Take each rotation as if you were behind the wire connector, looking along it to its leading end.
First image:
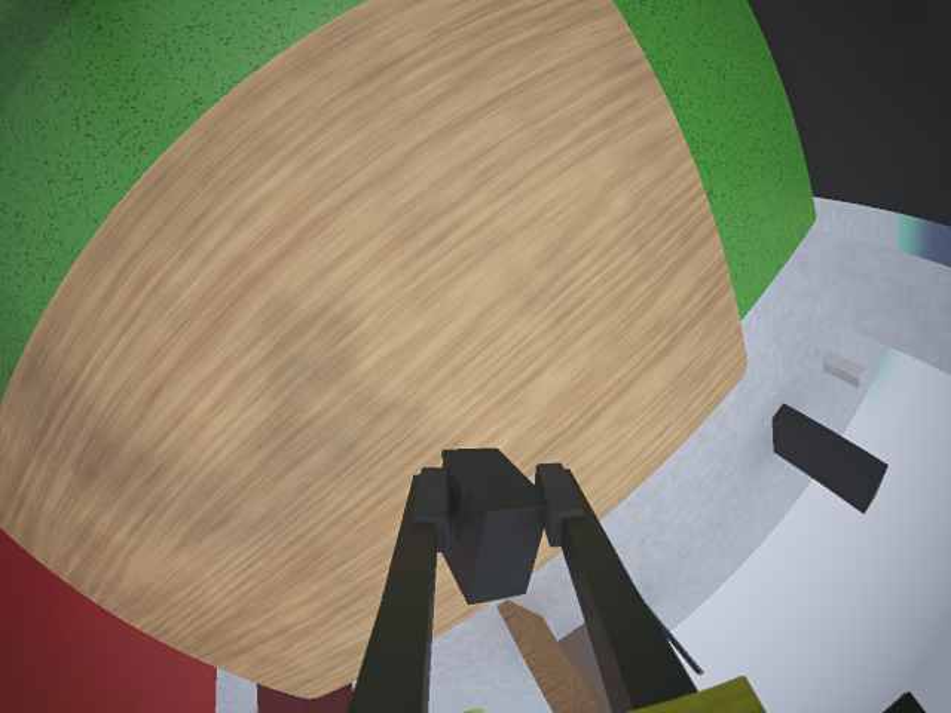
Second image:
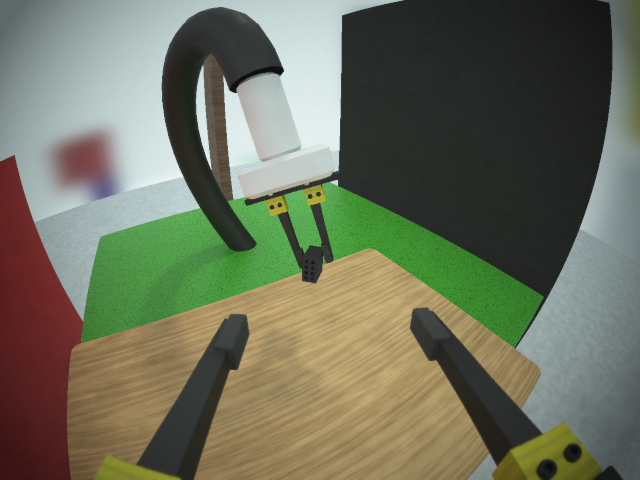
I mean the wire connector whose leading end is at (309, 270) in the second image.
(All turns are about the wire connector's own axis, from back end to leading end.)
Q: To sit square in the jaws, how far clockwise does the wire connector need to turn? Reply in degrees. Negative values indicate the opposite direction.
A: 19

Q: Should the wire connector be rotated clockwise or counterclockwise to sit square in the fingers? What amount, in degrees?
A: 19° clockwise

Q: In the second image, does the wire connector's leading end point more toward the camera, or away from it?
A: toward
